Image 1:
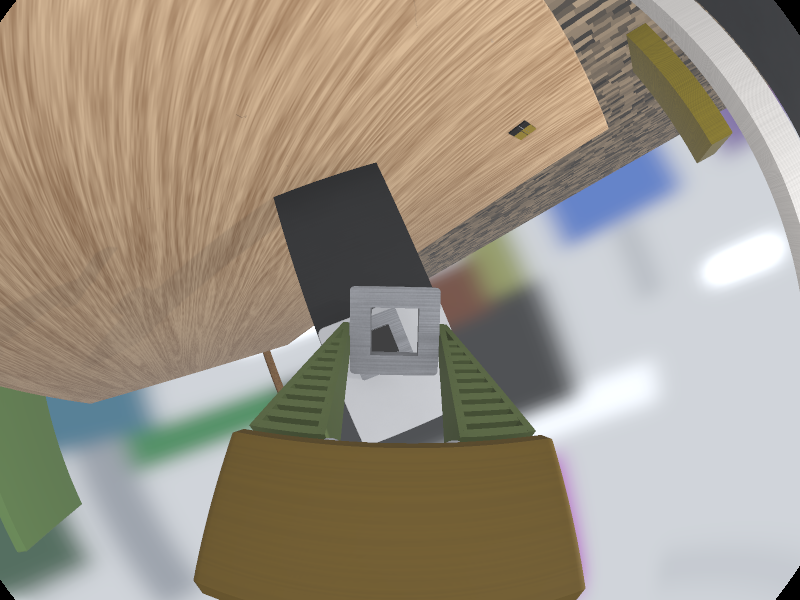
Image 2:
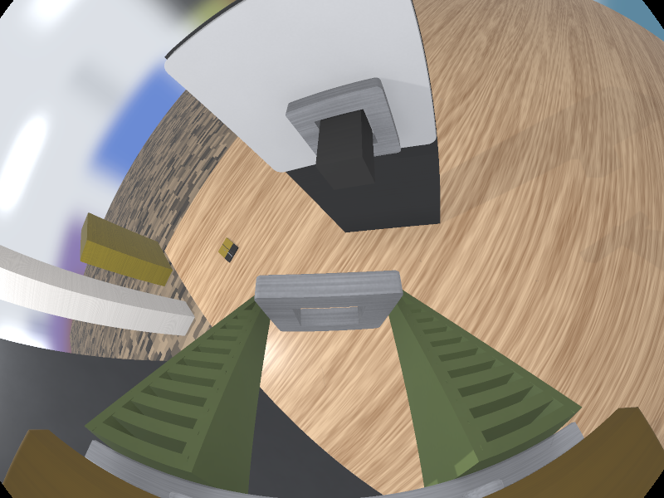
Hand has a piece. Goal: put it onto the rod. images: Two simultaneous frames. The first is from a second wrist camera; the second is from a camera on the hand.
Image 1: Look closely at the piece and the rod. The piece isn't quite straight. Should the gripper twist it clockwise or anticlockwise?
anticlockwise
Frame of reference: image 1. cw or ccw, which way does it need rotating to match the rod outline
ccw
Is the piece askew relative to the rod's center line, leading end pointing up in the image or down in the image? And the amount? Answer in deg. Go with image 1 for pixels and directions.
Up, 14 degrees
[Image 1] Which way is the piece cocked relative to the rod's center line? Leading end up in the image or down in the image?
Up
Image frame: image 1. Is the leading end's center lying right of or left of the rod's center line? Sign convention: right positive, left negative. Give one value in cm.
+0.47
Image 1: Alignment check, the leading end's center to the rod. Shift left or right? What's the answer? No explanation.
Left
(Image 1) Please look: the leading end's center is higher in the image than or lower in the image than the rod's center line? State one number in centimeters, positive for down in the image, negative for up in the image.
-0.51
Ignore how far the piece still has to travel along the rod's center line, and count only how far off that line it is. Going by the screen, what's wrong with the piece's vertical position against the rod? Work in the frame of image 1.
It's high
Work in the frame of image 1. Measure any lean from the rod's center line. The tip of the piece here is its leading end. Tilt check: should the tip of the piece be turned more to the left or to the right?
left
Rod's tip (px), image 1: (380, 342)
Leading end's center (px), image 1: (394, 329)
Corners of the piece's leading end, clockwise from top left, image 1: (352, 285), (438, 287), (435, 371), (352, 369)
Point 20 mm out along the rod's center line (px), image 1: (382, 341)
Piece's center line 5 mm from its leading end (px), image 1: (394, 331)
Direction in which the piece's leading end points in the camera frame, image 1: [0.00, -0.07, 1.00]
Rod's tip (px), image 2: (346, 174)
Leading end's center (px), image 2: (328, 298)
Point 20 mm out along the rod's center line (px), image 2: (345, 220)
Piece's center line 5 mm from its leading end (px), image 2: (329, 312)
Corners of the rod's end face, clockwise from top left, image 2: (315, 166), (362, 156), (375, 183), (334, 189)
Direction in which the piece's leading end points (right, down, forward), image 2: [-0.03, -0.85, 0.52]
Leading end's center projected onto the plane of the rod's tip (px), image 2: (334, 181)
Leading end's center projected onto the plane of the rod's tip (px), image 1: (387, 334)
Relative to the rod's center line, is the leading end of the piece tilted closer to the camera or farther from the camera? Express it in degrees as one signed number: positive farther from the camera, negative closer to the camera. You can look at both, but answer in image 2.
+14
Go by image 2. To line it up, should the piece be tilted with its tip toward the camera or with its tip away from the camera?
Tilt it 14° with its tip toward the camera.
